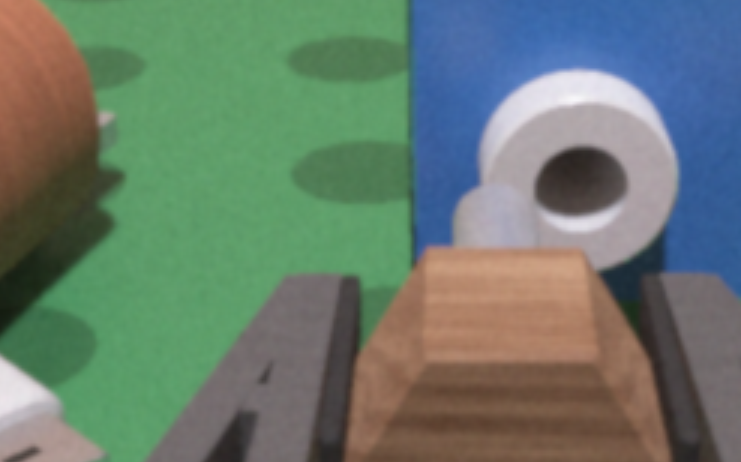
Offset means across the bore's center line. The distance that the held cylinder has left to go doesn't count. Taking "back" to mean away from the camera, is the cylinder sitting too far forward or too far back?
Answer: too far forward
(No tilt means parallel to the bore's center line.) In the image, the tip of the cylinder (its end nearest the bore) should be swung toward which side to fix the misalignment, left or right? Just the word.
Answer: left
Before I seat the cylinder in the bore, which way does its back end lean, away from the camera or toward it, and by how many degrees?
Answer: Toward the camera, by 3 degrees.
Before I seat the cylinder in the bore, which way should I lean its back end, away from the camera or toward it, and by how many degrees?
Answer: Away from the camera, by 3 degrees.
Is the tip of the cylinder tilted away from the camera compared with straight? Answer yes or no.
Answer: yes
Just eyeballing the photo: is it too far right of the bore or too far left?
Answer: It's too far left.
